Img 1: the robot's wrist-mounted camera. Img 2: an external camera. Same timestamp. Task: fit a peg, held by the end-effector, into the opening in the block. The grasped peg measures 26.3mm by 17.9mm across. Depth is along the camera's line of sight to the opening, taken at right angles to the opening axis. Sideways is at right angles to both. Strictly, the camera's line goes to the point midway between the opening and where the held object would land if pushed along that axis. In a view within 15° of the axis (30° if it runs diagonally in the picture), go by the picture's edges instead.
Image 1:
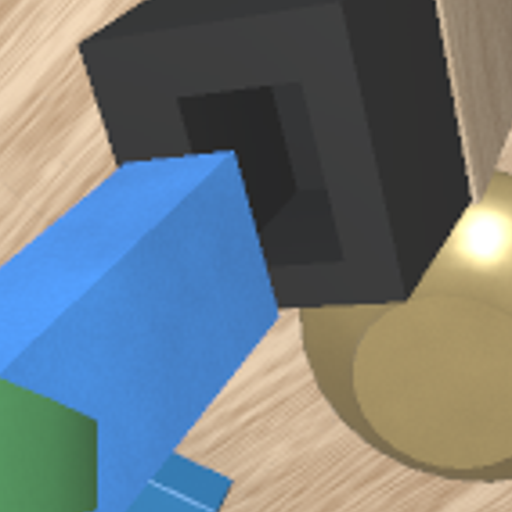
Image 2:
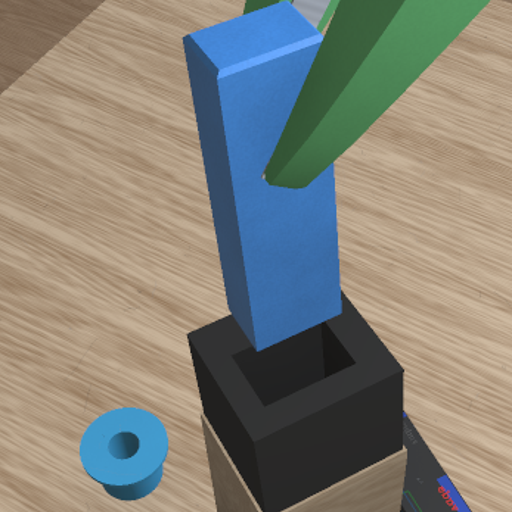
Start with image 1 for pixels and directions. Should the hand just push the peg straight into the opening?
Yes. It's lined up and straight, so guide it straight in.
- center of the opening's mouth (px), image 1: (261, 180)
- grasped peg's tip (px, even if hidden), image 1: (206, 237)
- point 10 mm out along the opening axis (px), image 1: (237, 206)
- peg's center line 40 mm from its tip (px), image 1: (77, 371)
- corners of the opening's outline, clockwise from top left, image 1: (176, 97), (300, 81), (344, 261), (226, 270)
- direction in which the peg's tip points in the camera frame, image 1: [0.36, -0.55, 0.75]
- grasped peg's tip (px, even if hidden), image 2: (285, 313)
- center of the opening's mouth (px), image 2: (293, 359)
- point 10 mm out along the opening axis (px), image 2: (291, 337)
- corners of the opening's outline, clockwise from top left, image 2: (231, 355), (320, 315), (356, 363), (264, 407)
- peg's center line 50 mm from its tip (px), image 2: (270, 181)
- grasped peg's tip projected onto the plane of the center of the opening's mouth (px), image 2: (290, 358)
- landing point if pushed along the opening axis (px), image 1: (257, 185)
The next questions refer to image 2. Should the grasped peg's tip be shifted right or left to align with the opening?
right
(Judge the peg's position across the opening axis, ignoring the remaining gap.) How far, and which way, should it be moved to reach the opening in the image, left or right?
0.9 mm right
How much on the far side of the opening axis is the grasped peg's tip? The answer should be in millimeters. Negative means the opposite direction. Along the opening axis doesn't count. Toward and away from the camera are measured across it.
0.6
